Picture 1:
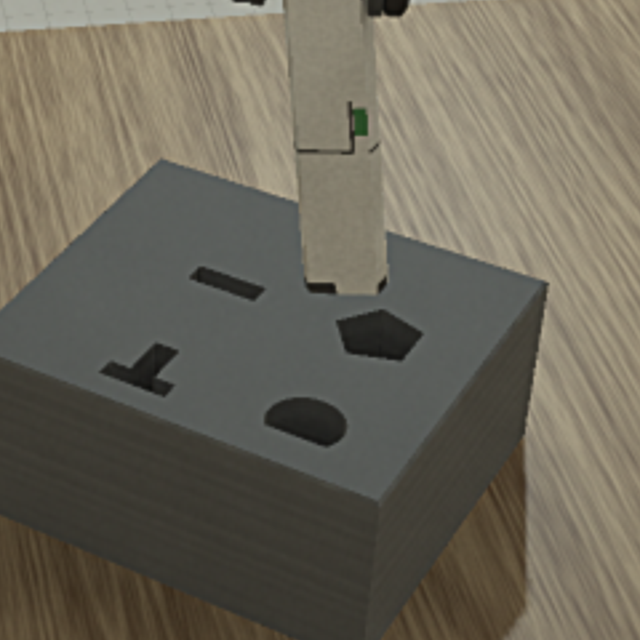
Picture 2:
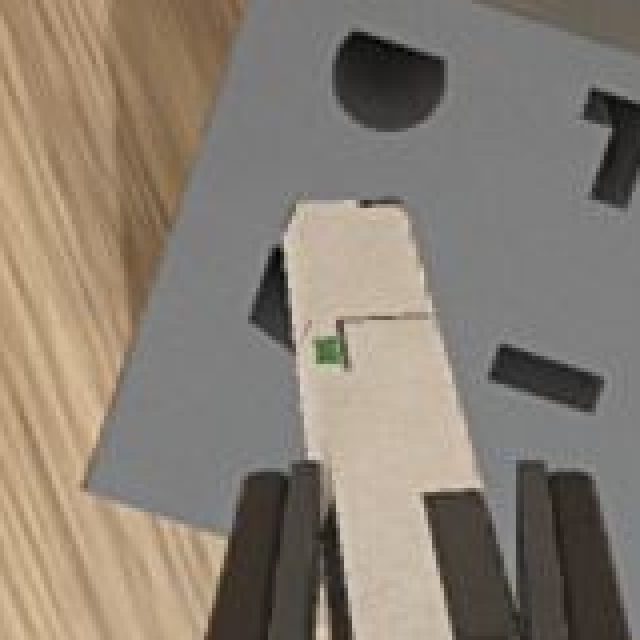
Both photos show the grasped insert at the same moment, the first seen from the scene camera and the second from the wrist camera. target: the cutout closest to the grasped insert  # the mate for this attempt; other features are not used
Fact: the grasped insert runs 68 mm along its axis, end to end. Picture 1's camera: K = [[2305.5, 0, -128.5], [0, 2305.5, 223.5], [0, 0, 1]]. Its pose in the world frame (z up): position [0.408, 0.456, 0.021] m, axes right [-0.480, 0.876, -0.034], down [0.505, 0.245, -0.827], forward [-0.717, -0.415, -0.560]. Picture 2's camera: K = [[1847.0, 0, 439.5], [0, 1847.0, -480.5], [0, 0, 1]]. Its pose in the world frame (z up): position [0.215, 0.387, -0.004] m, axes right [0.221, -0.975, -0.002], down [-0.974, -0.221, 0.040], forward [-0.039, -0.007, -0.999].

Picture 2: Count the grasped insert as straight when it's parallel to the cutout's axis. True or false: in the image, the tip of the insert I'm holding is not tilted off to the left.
False
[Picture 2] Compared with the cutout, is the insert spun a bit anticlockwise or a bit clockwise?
anticlockwise
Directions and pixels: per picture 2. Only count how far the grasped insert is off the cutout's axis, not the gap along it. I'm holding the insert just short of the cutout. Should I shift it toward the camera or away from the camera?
I should shift it toward the camera.
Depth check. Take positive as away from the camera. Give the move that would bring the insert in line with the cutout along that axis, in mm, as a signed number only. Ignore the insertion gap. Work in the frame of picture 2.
-8
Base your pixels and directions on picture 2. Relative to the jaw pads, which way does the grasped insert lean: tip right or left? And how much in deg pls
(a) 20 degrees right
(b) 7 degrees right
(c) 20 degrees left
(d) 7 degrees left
d
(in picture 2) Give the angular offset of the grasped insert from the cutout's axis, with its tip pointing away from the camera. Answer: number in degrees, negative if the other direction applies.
1
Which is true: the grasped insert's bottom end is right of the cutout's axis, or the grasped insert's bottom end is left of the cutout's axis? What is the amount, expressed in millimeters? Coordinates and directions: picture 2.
3 mm left
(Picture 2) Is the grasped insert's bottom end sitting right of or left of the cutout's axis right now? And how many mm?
3 mm left
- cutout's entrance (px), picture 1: (305, 423)
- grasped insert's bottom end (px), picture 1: (346, 283)
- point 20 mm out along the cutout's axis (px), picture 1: (315, 313)
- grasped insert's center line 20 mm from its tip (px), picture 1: (338, 166)
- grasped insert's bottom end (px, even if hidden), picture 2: (346, 233)
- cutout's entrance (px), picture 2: (389, 75)
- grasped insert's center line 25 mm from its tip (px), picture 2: (371, 362)
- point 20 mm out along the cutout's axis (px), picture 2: (383, 147)
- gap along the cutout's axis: 20 mm
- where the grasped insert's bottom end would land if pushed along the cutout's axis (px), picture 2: (356, 151)
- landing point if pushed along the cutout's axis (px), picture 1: (335, 393)
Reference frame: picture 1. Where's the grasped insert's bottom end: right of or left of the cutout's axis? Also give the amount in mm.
4 mm right
